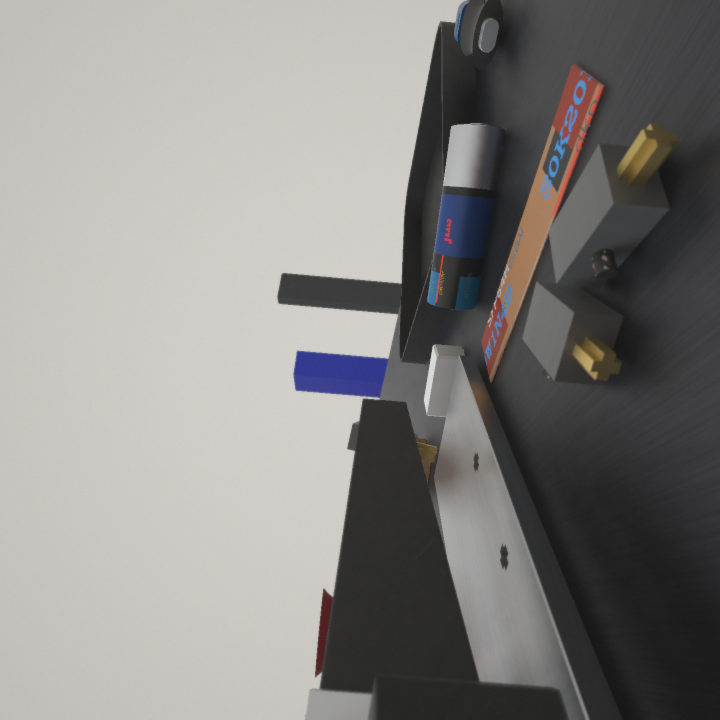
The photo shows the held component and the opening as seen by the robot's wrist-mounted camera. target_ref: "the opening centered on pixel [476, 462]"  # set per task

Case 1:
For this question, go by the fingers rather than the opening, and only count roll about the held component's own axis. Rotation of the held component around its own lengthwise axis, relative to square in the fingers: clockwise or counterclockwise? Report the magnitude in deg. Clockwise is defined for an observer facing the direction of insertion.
Can't tell exactly from this view: probably between 19° counterclockwise and 50° counterclockwise. I'd look again from closer, or from another side.

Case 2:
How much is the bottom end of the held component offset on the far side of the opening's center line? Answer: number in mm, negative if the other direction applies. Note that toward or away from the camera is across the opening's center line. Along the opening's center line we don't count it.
14.1

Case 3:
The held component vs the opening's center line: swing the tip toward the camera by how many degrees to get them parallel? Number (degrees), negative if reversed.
-11

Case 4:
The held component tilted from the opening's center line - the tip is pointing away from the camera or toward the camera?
toward

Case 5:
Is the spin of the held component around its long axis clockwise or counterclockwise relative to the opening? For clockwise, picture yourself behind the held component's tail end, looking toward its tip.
counterclockwise

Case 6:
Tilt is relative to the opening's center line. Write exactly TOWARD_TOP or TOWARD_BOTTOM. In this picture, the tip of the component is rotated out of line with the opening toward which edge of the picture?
TOWARD_BOTTOM
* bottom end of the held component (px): [435, 454]
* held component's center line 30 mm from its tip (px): [355, 434]
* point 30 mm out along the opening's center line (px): [385, 454]
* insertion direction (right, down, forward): [1.00, 0.09, 0.02]
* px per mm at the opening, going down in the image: 3.1
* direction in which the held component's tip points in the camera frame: [0.96, 0.21, -0.21]
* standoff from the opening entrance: 10.8 mm
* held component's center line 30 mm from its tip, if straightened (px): [352, 447]
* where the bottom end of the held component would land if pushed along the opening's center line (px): [465, 457]
